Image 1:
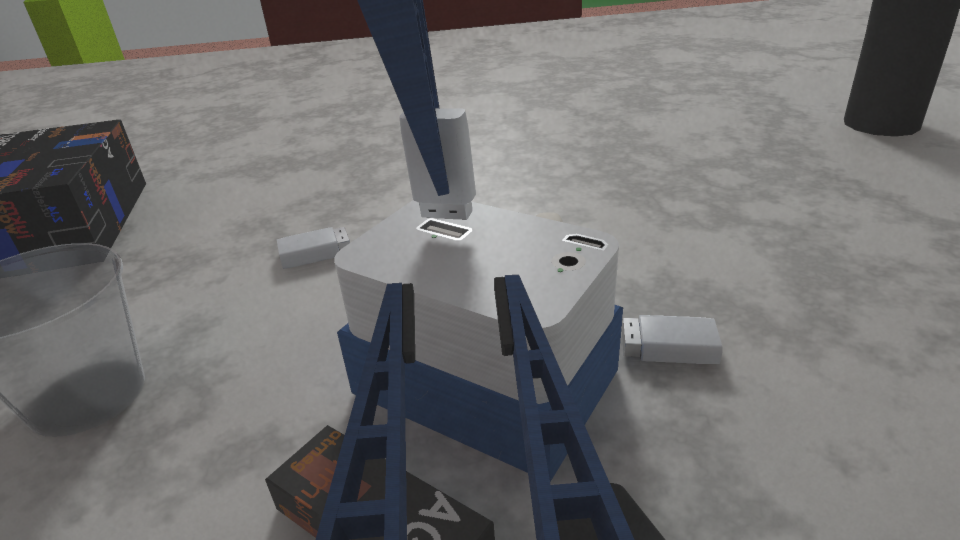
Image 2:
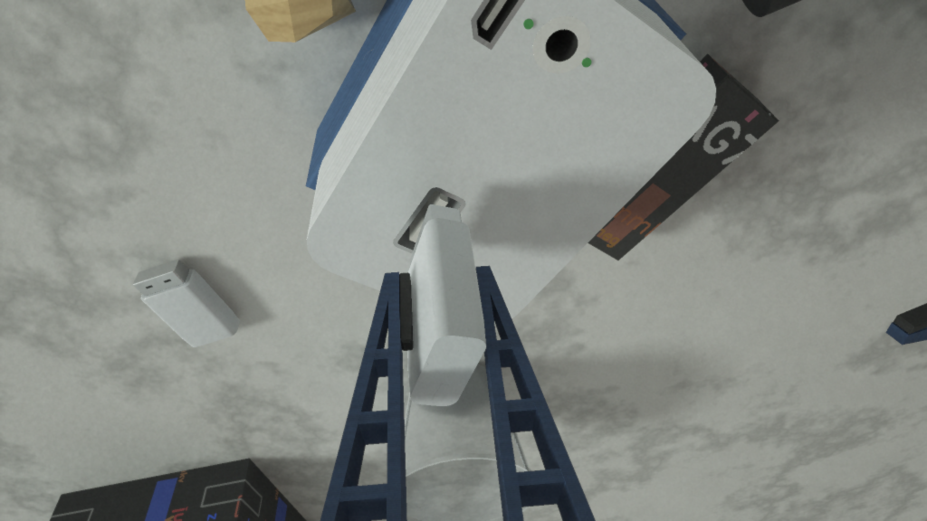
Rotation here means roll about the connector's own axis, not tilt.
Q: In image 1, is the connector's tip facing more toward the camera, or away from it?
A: Away
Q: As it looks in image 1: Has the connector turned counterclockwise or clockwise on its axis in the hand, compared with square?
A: Clockwise
